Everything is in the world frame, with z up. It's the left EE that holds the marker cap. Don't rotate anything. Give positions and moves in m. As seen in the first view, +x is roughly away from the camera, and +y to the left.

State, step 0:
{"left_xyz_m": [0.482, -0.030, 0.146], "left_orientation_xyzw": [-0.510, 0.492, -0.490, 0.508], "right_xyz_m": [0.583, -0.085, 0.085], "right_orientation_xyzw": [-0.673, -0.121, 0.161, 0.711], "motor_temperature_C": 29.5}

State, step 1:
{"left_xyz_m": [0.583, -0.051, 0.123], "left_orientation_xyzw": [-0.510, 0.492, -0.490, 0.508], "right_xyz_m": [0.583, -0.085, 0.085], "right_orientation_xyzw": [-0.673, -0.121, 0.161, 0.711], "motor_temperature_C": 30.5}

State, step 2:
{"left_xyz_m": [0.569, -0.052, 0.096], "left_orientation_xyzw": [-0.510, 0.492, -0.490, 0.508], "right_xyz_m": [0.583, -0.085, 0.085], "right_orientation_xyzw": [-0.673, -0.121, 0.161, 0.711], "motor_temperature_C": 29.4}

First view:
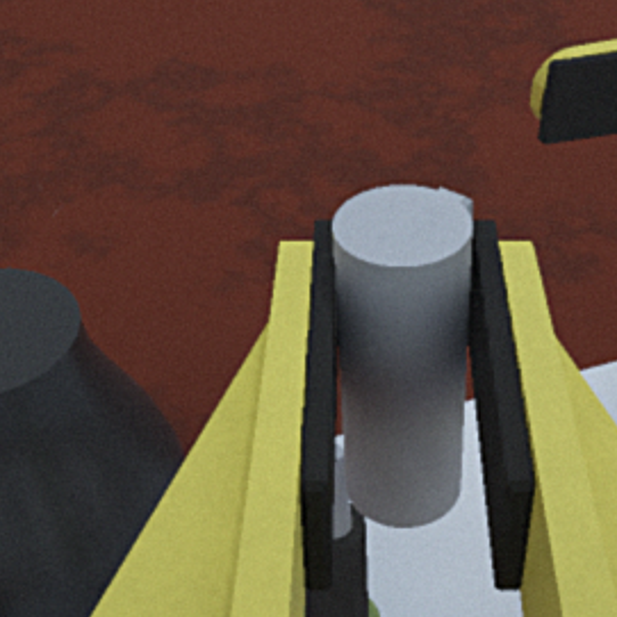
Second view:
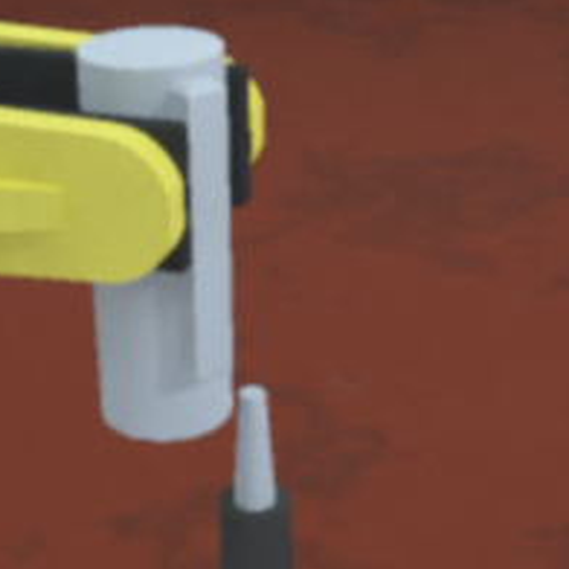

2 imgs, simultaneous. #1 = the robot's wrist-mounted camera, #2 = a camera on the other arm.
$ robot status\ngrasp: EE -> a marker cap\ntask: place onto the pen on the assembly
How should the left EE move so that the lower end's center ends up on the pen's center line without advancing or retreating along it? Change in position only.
[0.005, 0.007, 0.000]
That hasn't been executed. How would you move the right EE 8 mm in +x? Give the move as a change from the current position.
[0.008, 0.000, 0.000]
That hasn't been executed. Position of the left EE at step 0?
[0.482, -0.030, 0.146]
